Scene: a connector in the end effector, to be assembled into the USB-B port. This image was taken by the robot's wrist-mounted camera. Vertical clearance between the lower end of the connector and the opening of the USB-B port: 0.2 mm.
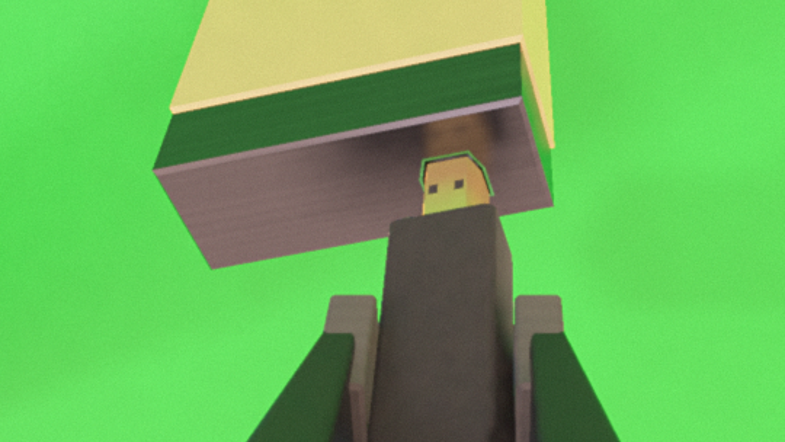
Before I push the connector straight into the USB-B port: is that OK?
Yes. It's lined up and straight, so guide it straight in.
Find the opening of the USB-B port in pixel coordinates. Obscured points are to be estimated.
(453, 178)
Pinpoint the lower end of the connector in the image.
(454, 179)
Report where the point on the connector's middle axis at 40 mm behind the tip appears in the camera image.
(444, 414)
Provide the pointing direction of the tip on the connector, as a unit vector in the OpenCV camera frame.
[-0.02, -0.64, 0.77]
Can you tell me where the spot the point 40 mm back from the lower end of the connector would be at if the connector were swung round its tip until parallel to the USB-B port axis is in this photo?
(444, 415)
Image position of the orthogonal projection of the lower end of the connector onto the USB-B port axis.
(453, 179)
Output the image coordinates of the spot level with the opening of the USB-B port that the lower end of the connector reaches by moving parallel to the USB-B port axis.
(454, 178)
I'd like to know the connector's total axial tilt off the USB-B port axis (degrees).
0 degrees
